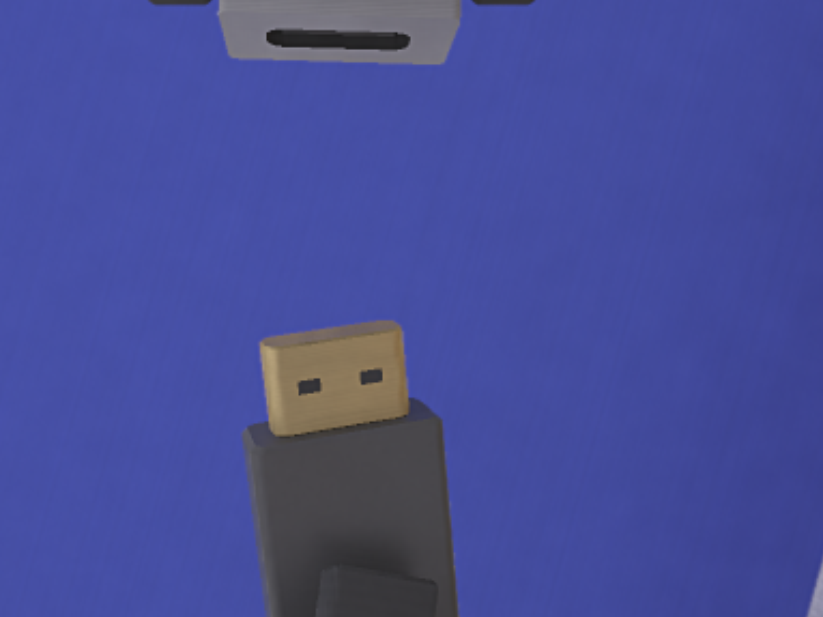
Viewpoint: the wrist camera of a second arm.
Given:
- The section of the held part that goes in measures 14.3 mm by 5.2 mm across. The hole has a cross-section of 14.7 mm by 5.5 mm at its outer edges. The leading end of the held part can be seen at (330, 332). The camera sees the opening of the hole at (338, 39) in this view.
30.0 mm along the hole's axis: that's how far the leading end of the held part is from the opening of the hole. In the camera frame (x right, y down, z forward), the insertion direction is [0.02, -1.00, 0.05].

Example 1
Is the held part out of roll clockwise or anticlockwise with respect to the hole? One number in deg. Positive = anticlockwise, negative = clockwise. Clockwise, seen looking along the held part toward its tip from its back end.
-10

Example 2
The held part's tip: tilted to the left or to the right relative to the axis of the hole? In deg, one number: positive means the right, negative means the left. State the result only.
-7

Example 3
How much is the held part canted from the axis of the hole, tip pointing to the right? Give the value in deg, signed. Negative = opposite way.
-7

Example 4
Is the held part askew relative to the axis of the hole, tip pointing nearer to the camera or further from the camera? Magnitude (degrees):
16° nearer

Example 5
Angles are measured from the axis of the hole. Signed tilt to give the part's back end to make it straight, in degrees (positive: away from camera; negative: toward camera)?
-16°

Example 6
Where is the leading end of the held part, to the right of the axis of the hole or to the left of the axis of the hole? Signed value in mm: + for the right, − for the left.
0

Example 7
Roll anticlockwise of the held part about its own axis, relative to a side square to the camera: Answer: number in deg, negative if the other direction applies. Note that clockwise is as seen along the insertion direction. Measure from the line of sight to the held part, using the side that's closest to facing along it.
-11
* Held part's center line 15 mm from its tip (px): (345, 472)
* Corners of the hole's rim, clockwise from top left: (265, 28), (412, 33), (407, 50), (267, 46)
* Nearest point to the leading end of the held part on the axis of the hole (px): (331, 332)
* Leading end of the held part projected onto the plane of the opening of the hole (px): (337, 39)
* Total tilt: 18°
